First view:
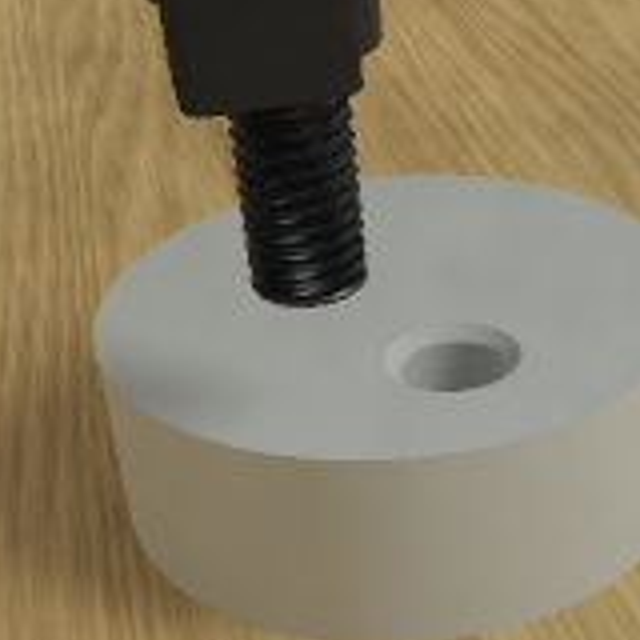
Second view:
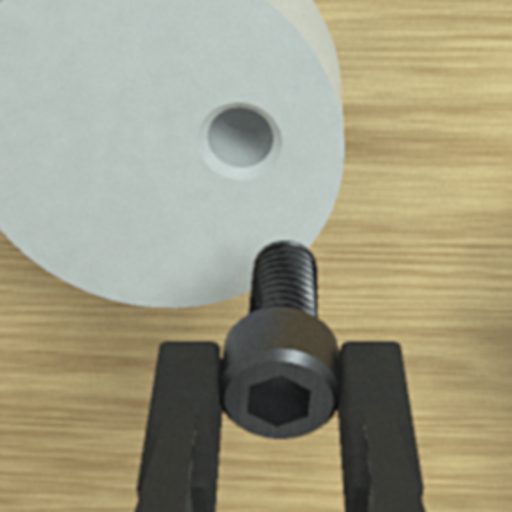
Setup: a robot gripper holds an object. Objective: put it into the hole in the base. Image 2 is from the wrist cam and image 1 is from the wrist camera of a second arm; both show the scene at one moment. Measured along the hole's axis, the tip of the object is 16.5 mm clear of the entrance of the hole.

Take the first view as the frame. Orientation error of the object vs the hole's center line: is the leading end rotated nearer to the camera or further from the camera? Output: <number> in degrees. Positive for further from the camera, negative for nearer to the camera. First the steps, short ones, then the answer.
Leading end at (310, 282)
10 mm back along its center line: (299, 189)
If it were straight, that would be at (299, 189)
The difference has a component of 0.0 px further from the camera
At about 4.2 px/mm, that's 0.0 / 4.2 = 0.0 mm
Its tail end leans asin(0.0 / 10) = 0° that way
=> 0
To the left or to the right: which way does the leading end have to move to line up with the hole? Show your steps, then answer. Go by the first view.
Leading end at (310, 282), hole at (452, 355)
Gap along the axis ≈ 16.5 mm
Pushed straight in, it lands at (327, 421)
Its miss has a component of 130.7 px to the left
Scale that way ≈ 9.14 px/mm
Offset = 130.7 / 9.14 = 14.3 mm
=> Right
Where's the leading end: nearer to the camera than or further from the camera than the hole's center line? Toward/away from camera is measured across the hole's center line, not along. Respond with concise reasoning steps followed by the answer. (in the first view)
The first view: leading end at (310, 282), hole at (452, 355)
The second view: leading end at (285, 265), hole at (239, 142)
Let g be the gap along the axis, d the offset away from the first view's camera, and s the offset to the right in the first view
s ≈ -14.3 mm
In the first view it looks 8.2 mm out along the axis: 0.87 g + 0.5 d + 0.02 s = 8.2
In the second view it looks 11.4 mm across the axis (right is positive): -1.0 d + 0.01 s = 11.4
Solving: g = 16.4 mm, d = -11.5 mm
=> Nearer
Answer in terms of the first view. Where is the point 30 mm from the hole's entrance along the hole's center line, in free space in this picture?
(436, 100)
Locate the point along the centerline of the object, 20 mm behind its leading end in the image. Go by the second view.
(282, 335)
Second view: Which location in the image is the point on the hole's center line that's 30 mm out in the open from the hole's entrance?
(227, 229)
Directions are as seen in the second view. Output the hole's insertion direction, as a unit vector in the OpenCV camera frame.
[0.03, -0.62, 0.78]
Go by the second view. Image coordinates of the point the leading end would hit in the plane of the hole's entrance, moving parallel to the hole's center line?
(287, 217)
